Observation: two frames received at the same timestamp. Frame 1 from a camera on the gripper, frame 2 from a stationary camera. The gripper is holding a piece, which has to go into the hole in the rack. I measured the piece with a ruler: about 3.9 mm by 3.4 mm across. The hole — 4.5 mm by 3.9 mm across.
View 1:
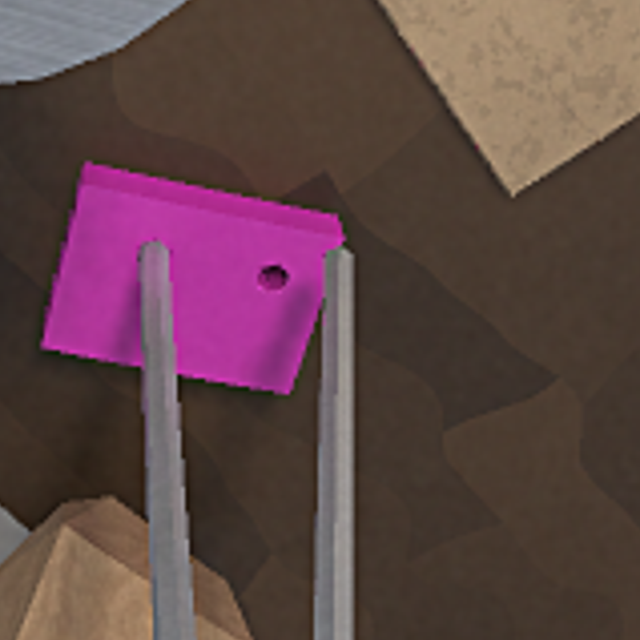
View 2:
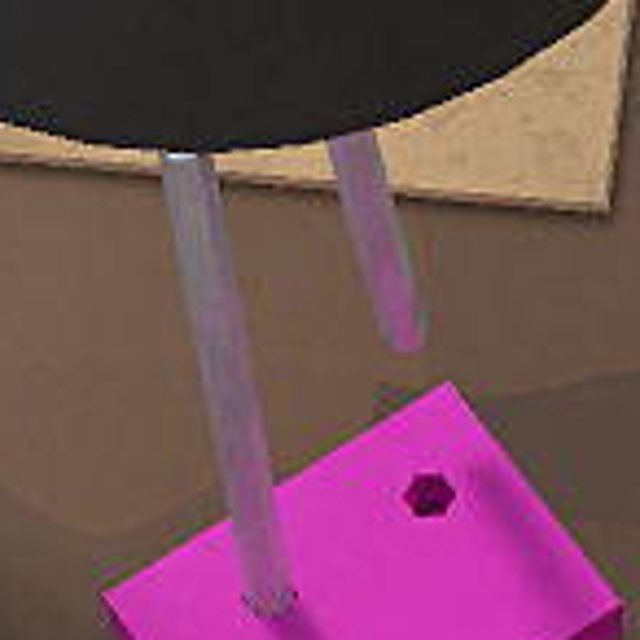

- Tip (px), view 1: (338,258)
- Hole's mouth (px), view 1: (273,279)
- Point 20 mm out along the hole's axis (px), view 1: (289,365)
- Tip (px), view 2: (405,332)
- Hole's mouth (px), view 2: (429,495)
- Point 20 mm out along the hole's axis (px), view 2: (416,386)
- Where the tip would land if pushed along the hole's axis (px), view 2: (411,381)
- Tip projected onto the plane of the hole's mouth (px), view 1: (328,222)
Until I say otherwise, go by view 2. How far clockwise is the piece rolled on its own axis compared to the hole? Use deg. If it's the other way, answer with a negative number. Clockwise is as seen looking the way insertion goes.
-14.2
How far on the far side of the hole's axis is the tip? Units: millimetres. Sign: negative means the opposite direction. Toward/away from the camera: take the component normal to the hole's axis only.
11.0
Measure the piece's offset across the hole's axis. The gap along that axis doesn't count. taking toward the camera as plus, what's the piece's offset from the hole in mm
-11.0 mm
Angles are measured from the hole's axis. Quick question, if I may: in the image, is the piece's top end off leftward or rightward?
It is off 2.8° leftward.
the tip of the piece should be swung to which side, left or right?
left
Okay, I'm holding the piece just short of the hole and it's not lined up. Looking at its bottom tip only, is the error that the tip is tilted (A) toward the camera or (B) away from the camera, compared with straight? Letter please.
B
